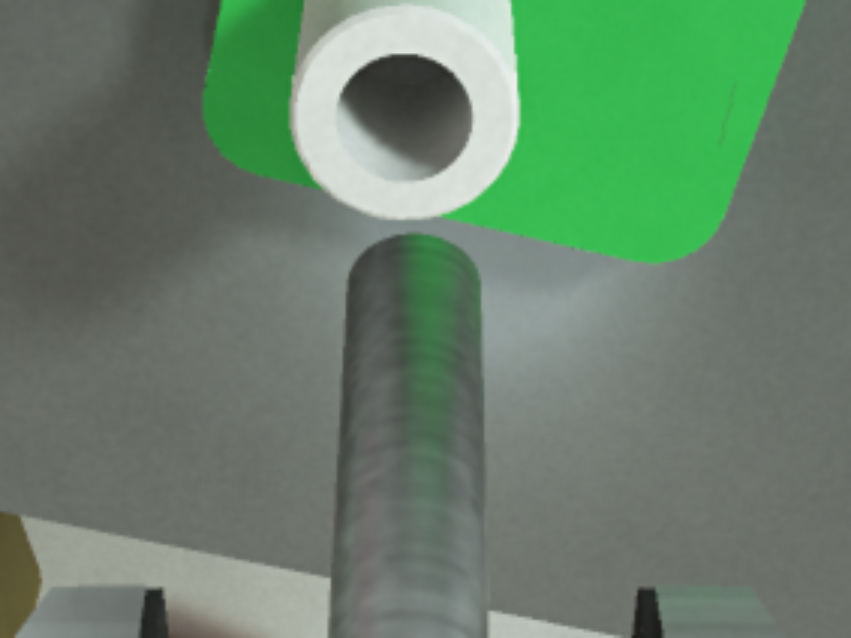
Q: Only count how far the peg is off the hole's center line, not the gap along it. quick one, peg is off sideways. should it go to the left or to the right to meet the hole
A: to the left
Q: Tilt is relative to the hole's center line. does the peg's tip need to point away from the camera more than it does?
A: yes
